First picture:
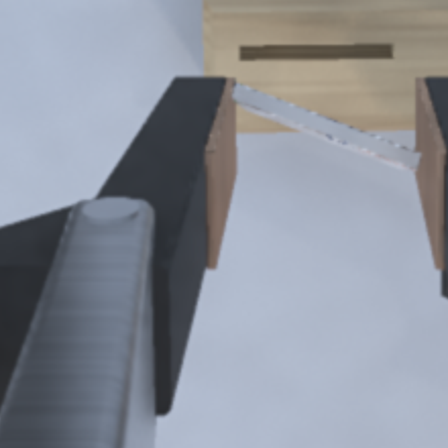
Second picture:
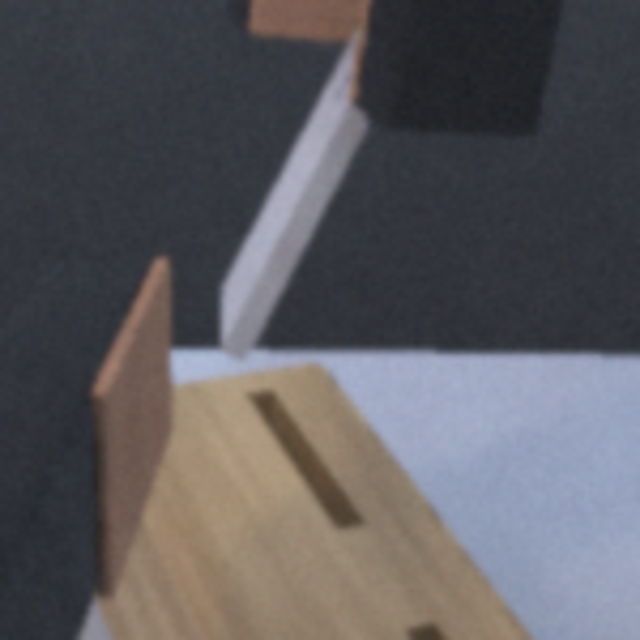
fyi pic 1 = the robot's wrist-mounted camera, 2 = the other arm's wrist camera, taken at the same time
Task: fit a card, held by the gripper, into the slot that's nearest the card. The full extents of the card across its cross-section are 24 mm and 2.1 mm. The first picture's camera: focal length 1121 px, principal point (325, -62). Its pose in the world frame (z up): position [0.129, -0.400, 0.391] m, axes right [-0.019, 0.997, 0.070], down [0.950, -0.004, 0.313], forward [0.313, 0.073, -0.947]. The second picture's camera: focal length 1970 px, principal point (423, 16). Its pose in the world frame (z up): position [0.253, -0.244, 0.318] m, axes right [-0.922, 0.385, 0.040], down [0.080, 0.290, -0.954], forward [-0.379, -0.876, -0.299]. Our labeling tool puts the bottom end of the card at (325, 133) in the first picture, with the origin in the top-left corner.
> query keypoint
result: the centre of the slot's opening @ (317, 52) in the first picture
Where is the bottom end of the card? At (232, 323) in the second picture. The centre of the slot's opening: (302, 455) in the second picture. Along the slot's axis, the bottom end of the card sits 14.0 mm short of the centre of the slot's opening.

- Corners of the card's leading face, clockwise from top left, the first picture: (252, 97), (404, 155), (399, 169), (247, 110)
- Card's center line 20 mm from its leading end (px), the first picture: (325, 129)
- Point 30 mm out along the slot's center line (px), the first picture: (331, 145)
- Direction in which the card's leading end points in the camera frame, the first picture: [0.00, 0.20, 0.98]
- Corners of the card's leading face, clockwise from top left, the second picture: (221, 289), (242, 299), (244, 362), (220, 350)
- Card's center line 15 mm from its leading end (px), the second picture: (314, 165)
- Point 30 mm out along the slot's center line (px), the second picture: (310, 135)
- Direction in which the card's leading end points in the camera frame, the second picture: [-0.46, 0.89, 0.01]
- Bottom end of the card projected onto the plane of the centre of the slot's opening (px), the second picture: (230, 470)
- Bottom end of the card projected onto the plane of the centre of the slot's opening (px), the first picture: (319, 91)

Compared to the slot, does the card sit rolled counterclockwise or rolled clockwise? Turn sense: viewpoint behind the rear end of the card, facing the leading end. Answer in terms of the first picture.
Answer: Clockwise

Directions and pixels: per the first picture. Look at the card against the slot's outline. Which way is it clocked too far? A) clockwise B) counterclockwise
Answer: A

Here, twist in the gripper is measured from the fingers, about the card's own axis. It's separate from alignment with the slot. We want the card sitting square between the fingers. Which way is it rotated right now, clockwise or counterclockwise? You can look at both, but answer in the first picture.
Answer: Right now it's rotated clockwise, by 20.8°.

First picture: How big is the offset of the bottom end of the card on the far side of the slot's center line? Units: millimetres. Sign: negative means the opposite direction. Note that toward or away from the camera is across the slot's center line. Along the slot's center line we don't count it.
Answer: 7

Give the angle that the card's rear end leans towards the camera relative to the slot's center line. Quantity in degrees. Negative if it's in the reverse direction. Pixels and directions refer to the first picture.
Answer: 29.8

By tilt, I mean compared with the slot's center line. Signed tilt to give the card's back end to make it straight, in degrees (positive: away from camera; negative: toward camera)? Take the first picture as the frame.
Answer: +29.8°

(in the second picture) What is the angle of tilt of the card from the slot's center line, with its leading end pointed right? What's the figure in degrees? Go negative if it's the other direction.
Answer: -26.3

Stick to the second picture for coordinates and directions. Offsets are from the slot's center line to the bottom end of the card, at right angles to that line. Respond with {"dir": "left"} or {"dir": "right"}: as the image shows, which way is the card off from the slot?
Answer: {"dir": "left"}

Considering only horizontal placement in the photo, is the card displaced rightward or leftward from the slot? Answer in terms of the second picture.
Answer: It's displaced leftward.
